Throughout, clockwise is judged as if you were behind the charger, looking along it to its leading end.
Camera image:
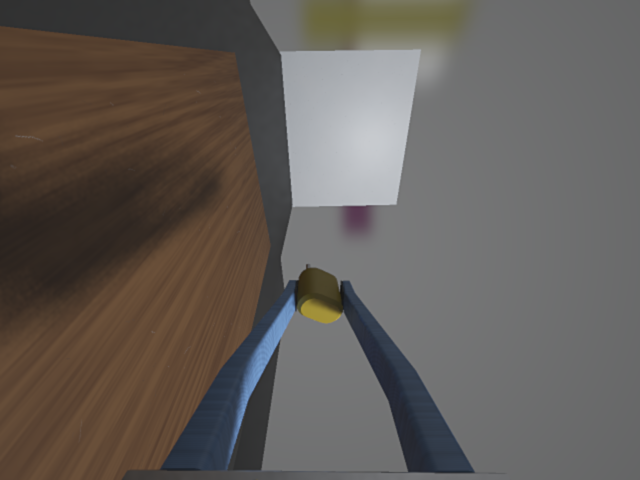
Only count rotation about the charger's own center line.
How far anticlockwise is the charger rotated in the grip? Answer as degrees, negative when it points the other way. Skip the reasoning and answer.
-30

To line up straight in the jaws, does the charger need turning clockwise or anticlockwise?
anticlockwise
